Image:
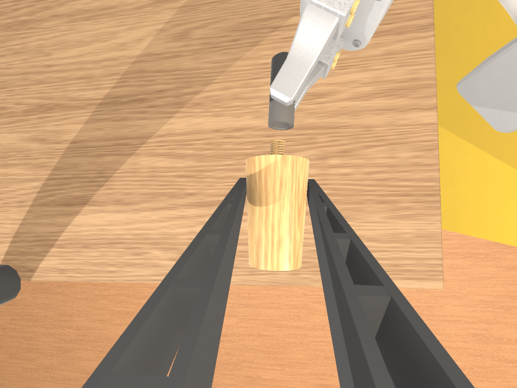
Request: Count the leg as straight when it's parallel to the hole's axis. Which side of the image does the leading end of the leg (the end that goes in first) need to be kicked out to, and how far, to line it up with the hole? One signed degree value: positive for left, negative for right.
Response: -1.6°

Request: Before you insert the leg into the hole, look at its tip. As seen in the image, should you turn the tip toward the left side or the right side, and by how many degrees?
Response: The right side, 1.6 degrees

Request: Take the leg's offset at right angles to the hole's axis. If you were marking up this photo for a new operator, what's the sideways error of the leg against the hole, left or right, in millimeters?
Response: Left, 1 mm

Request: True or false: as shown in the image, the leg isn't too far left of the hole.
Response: False
